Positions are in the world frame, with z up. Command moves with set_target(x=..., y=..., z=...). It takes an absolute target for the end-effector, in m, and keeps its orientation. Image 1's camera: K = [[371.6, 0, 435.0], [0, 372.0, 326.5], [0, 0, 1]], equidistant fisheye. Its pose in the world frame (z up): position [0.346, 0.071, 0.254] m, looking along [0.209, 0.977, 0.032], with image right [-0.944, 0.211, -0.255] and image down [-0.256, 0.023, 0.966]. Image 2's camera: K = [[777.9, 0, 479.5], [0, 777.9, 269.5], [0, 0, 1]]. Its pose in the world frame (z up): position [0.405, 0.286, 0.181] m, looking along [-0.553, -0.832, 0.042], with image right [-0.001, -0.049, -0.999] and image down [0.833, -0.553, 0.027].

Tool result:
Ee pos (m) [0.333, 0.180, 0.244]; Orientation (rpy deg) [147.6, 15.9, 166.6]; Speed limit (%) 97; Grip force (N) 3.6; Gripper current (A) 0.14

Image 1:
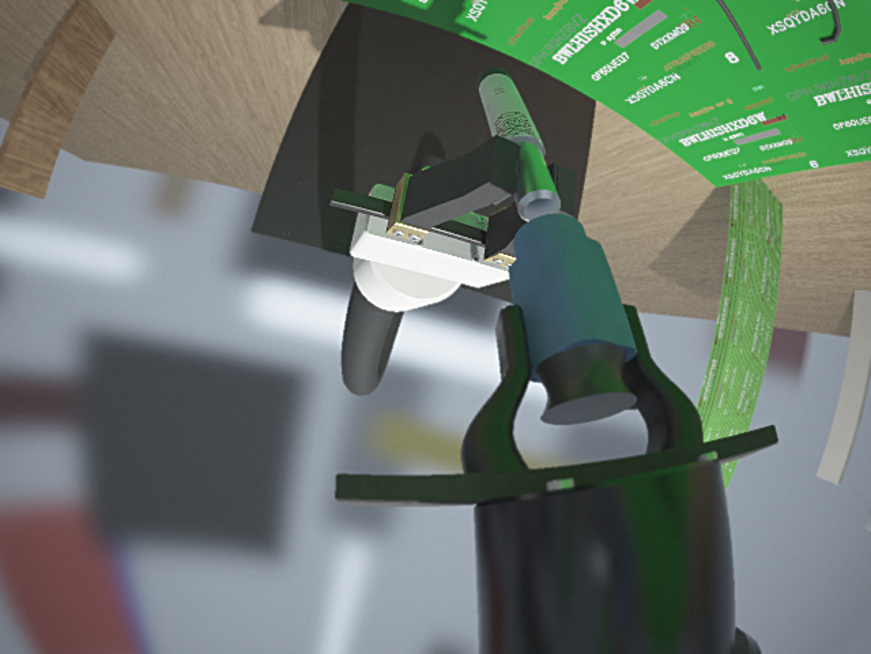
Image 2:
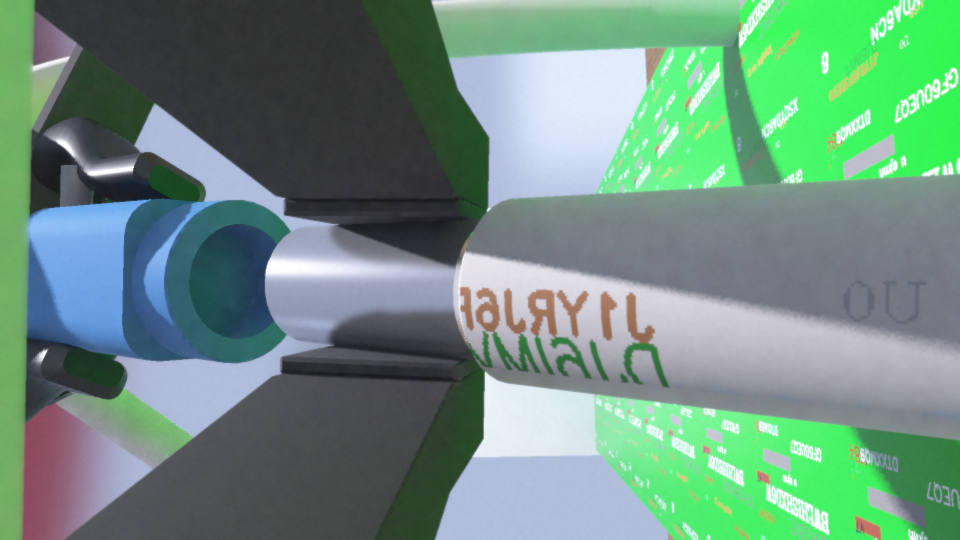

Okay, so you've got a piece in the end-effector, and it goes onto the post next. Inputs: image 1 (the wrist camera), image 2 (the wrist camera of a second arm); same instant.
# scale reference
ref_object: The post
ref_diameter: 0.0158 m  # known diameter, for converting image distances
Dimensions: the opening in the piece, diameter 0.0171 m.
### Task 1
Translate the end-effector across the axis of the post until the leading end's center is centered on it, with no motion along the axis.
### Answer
set_target(x=0.333, y=0.180, z=0.244)

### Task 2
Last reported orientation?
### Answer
[147.6, 15.9, 166.6]
